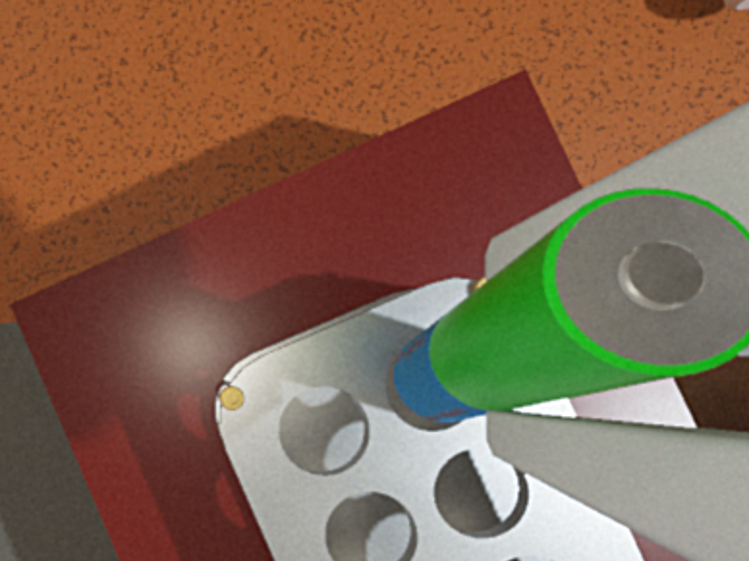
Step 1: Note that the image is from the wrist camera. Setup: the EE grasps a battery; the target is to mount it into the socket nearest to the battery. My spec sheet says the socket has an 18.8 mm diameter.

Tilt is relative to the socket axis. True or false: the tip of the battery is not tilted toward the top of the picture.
True
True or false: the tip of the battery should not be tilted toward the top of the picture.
False
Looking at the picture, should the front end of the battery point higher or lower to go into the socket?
higher
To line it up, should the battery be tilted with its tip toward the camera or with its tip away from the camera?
Tilt it 8° with its tip toward the camera.
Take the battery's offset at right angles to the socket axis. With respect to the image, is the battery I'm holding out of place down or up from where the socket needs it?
up
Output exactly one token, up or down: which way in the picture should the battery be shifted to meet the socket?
down
